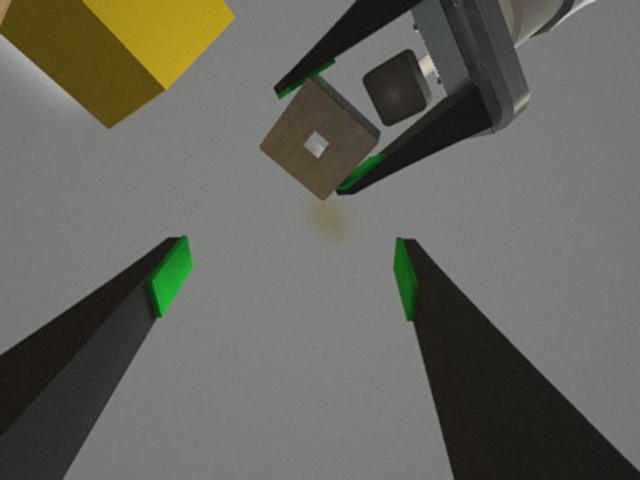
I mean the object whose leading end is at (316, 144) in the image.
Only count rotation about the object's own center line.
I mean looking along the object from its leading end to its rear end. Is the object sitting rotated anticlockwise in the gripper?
yes
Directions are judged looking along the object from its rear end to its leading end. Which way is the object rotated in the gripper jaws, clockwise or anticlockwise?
clockwise
